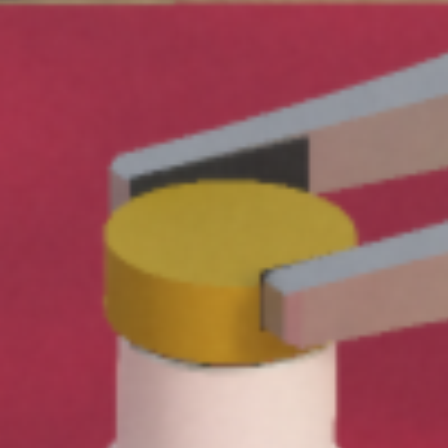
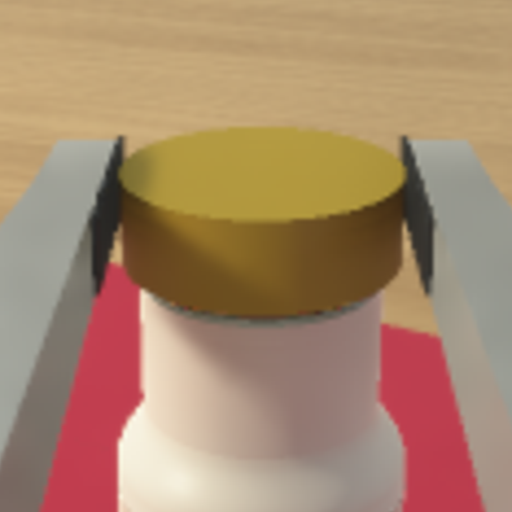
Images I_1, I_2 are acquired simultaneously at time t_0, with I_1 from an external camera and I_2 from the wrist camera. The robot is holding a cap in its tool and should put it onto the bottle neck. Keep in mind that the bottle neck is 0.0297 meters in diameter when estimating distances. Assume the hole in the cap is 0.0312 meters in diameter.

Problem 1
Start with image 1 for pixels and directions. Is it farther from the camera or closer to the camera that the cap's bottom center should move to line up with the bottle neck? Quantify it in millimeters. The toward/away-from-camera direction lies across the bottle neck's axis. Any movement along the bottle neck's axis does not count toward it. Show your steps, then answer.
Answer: Image 1: bottom at x=229, y=310, bottle neck at x=227, y=321
Image 2: bottom at x=262, y=258, bottle neck at x=261, y=269
Let g be the gap along the axis, d the offset away from image 1's camera, and s the offset to the right in image 1
s ≈ 0.2 mm
In image 1 it looks 1.6 mm out along the axis: 0.9 g + 0.43 d = 1.6
In image 2 it looks 0.1 mm across the axis (right is positive): 0.85 d - 0.52 s = 0.1
Solving: g = 1.7 mm, d = 0.2 mm
Answer: Closer, 0.2 mm
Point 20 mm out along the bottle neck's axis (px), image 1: x=230, y=185
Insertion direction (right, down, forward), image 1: [-0.02, 0.96, 0.28]
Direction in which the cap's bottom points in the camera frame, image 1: [-0.01, 0.96, 0.28]
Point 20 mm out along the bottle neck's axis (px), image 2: x=261, y=113
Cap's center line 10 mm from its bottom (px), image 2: x=262, y=180
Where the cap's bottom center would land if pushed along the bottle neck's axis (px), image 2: x=262, y=270
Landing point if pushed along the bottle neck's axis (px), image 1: x=228, y=321
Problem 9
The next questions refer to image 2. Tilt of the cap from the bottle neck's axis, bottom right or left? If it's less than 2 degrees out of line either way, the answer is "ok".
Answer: ok
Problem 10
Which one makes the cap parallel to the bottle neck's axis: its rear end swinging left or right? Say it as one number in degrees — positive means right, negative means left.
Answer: 0
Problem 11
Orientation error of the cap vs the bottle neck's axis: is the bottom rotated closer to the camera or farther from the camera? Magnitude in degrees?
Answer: 0 degrees
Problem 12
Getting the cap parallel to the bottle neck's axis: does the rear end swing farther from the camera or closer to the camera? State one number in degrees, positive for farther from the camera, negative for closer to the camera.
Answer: 0
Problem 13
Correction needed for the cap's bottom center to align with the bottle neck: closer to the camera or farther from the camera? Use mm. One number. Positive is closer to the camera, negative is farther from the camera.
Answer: -0.3
